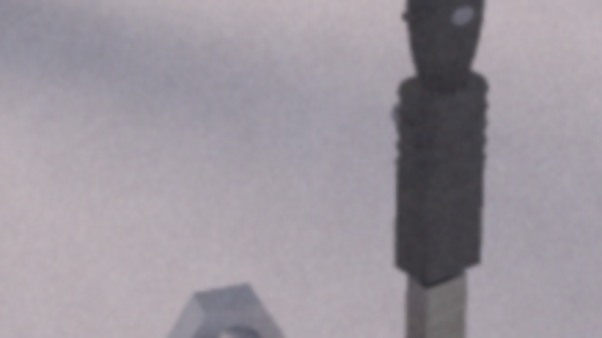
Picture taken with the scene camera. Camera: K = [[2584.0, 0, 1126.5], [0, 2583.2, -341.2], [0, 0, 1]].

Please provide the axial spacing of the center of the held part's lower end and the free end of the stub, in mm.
2.2 mm
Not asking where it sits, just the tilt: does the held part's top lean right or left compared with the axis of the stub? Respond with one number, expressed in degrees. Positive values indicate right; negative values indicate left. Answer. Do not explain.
0
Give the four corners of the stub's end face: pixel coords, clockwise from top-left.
(406, 277), (446, 261), (467, 273), (427, 289)
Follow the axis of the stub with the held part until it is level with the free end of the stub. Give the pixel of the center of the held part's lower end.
(437, 275)
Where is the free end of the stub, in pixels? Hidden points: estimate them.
(437, 275)
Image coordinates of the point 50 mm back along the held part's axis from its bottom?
(444, 39)
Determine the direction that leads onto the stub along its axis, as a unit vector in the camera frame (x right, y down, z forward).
[-0.09, 0.97, 0.24]
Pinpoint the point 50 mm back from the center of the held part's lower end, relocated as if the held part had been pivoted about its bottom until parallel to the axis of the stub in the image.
(444, 39)
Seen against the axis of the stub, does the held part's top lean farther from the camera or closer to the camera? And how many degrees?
0 degrees
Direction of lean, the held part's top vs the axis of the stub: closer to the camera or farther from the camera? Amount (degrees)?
0 degrees
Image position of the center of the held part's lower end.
(437, 265)
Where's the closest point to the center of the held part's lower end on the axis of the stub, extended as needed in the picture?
(437, 265)
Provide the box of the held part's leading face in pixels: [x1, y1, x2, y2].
[392, 245, 482, 286]
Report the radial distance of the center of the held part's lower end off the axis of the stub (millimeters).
0.0 mm
